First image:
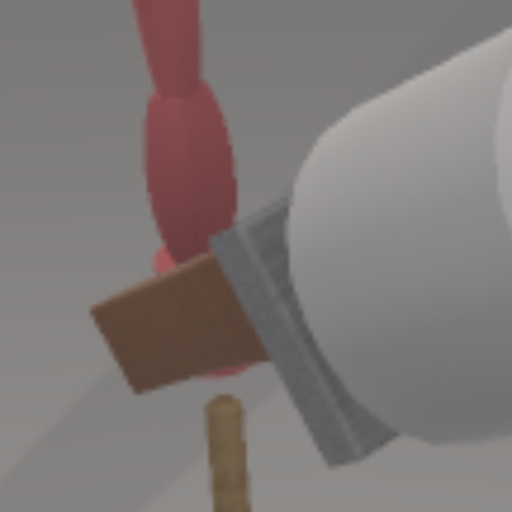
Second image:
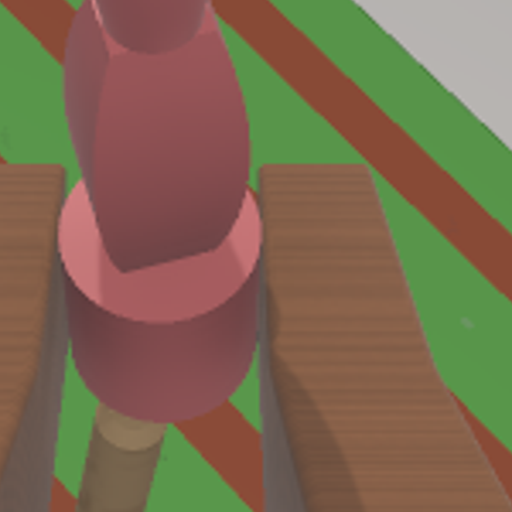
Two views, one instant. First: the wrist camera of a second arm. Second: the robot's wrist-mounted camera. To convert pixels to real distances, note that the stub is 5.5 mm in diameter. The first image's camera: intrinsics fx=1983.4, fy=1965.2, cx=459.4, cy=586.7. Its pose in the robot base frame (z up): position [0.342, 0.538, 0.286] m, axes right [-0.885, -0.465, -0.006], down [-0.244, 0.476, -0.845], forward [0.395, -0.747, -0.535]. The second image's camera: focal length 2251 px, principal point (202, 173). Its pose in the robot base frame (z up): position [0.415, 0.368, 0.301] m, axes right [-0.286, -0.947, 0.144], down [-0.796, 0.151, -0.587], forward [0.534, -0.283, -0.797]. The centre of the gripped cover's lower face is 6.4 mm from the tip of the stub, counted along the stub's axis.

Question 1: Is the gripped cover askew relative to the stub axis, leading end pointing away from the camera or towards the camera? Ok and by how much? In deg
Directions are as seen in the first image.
Away, 10°
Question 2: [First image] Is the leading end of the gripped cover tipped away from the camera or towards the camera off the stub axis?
Away
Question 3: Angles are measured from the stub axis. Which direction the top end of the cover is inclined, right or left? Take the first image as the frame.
It is inclined to the left.
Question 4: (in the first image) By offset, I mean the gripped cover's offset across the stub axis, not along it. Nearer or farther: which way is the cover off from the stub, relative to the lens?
Farther
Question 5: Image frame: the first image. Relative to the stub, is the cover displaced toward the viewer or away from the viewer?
Away from the viewer
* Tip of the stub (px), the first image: (223, 399)
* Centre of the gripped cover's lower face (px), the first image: (216, 351)
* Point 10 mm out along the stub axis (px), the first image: (218, 336)
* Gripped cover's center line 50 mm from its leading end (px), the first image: (169, 29)
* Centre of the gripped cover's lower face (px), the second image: (163, 339)
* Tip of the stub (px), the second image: (133, 410)
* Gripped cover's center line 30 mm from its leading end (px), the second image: (156, 120)
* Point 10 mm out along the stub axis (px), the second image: (150, 339)
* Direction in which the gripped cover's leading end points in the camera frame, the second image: [0.00, 0.51, 0.86]
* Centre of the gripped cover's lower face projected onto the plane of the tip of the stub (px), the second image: (152, 384)
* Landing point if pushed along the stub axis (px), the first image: (220, 391)
